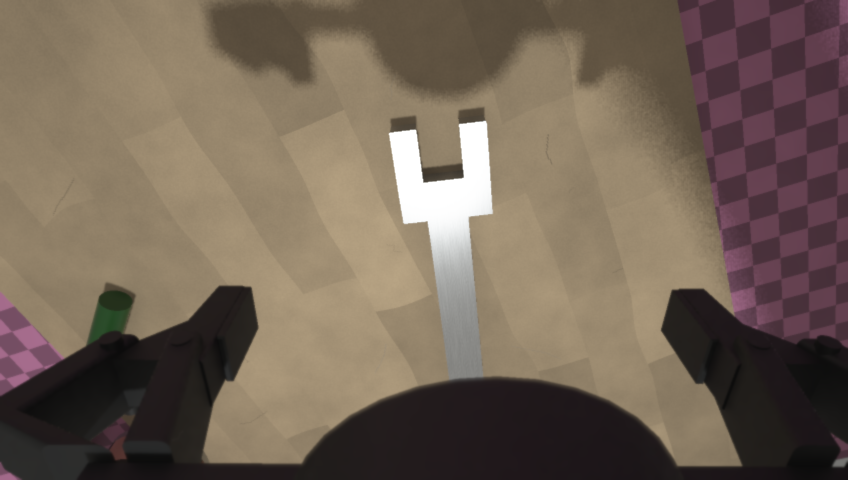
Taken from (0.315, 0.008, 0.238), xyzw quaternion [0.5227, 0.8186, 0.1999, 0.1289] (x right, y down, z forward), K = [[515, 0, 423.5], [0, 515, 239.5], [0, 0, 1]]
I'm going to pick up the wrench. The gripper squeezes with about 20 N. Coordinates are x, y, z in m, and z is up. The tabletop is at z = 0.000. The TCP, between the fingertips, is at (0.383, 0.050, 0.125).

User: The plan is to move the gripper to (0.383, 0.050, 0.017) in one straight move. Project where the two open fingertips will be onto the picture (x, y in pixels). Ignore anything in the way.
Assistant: (325, 168) and (566, 170)

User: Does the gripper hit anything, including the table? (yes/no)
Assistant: no
